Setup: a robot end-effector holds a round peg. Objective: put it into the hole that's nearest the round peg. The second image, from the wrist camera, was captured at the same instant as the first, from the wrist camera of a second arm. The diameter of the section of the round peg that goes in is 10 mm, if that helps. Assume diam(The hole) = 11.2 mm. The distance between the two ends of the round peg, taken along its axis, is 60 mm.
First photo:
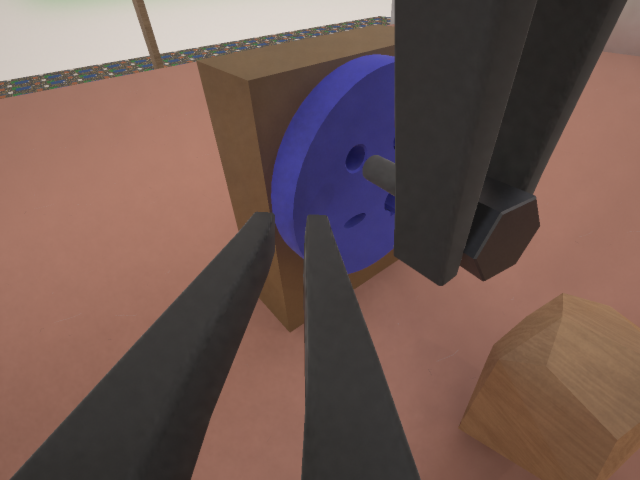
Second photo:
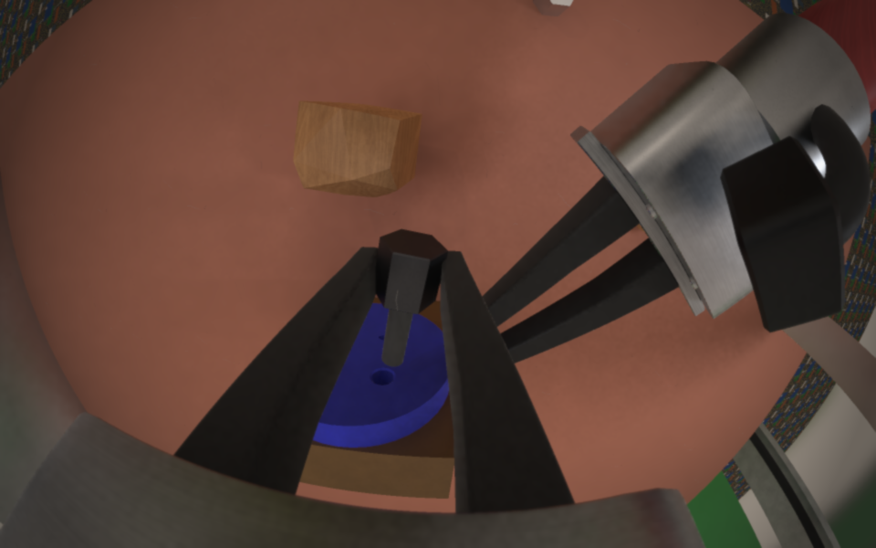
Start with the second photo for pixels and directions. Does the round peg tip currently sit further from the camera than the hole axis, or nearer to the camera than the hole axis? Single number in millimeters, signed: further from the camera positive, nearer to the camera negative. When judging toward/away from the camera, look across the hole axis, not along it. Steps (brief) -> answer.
The second photo: tip at [392, 360], hole at [382, 376]
The first photo: tip at [370, 166], hole at [356, 158]
Let g be the gap along the axis, d the offset away from the second photo's camera, and s the offset to the right in the second photo
s ≈ 4.9 mm
In the second photo it looks 6.9 mm out along the axis: 0.74 g + 0.68 d - 0.01 s = 6.9
In the first photo it looks 0.3 mm across the axis (down is positive): 0.7 d + 0.71 s = 0.3
Solving: g = 13.6 mm, d = -4.5 mm
So: -4.5
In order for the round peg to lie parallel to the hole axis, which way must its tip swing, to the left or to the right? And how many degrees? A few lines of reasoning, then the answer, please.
Tip at [392, 360]
50 mm back along its center line: [409, 266]
If it were straight, that would be at [389, 259]
The difference has a component of 19.4 px to the right
At about 2.64 px/mm, that's 19.4 / 2.64 = 7.3 mm
Its back end leans asin(7.3 / 50) = 8° that way, so its tip points to the left
So: 8° right
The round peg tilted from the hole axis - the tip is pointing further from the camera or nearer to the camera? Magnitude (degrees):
6° further
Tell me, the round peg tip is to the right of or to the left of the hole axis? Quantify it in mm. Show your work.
Tip at [392, 360], hole at [382, 376]
Gap along the axis ≈ 13.6 mm
Pushed straight in, it lands at [393, 382]
Its miss has a component of 10.0 px to the right
Scale that way ≈ 2.04 px/mm
Offset = 10.0 / 2.04 = 4.9 mm
So: 4.9 mm right
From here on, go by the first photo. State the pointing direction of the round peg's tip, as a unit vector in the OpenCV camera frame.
[-0.49, -0.48, 0.73]
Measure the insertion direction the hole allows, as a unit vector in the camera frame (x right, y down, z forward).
[-0.63, -0.48, 0.62]
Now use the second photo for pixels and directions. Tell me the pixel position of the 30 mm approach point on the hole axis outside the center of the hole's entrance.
[379, 326]
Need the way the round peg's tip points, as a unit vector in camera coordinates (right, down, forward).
[-0.21, 0.85, 0.48]
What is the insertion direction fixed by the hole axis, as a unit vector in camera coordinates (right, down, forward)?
[-0.05, 0.91, 0.42]
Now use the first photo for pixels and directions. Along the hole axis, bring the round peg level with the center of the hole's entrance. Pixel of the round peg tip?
[346, 155]
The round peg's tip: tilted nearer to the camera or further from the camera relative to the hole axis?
Further
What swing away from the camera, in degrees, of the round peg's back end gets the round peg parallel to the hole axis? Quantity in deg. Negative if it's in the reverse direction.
10
